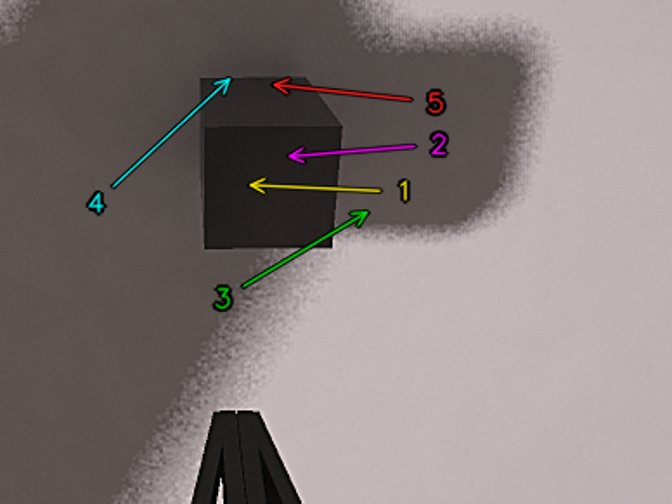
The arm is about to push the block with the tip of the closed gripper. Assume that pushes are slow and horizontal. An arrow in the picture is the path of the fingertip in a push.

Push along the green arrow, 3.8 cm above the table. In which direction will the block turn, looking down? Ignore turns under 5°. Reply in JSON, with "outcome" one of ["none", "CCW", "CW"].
{"outcome": "CCW"}

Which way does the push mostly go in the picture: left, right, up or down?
right

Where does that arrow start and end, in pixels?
From [243, 286] to [366, 212]
